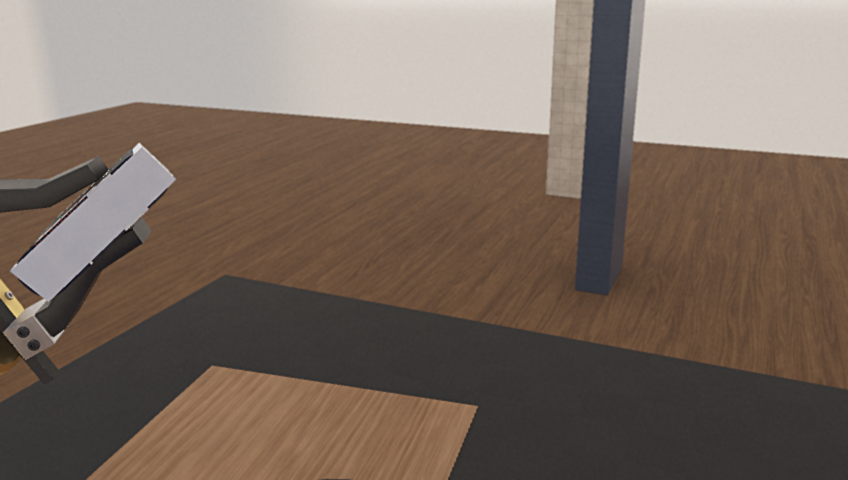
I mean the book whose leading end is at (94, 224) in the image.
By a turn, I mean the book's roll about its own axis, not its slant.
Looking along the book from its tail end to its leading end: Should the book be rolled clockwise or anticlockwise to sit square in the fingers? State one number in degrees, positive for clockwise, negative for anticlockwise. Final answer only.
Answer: -13
